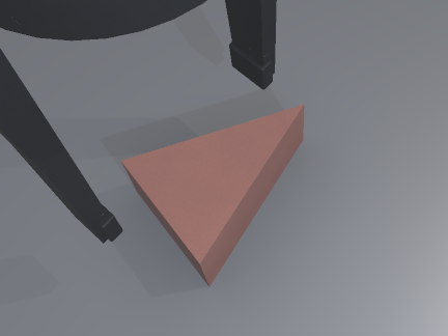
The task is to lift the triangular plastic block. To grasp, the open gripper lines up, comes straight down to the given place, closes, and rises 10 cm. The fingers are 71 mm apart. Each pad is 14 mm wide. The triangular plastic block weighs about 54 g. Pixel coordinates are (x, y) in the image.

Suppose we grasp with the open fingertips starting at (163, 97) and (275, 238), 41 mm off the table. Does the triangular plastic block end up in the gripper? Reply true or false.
false
